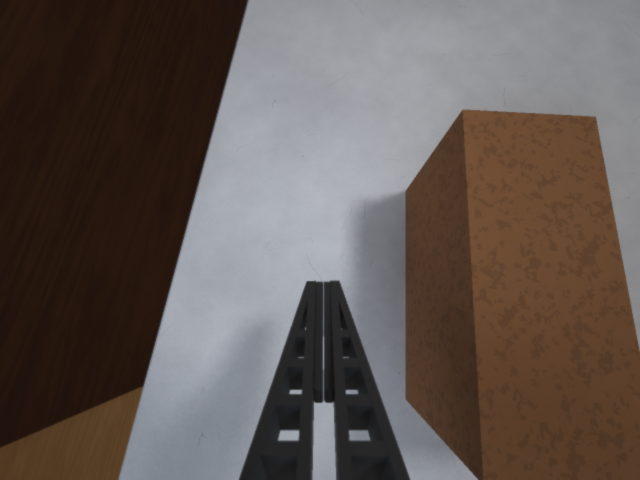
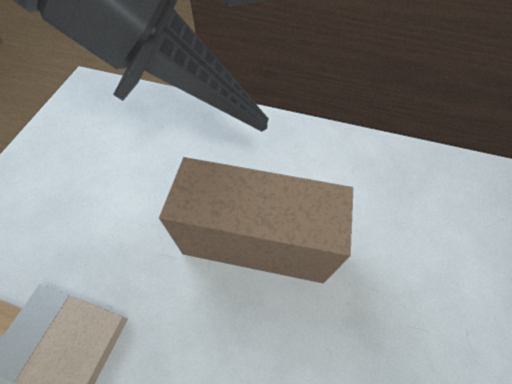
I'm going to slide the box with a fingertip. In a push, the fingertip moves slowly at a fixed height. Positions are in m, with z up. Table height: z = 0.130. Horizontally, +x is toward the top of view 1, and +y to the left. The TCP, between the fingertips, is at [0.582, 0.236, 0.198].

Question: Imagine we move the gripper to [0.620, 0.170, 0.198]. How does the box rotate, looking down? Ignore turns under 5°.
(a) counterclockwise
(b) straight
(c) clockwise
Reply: c

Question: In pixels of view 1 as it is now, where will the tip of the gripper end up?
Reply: [499, 185]

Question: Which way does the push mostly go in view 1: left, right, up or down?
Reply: right

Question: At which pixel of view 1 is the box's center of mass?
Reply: [483, 283]

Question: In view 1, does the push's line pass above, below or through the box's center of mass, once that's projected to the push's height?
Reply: Above it
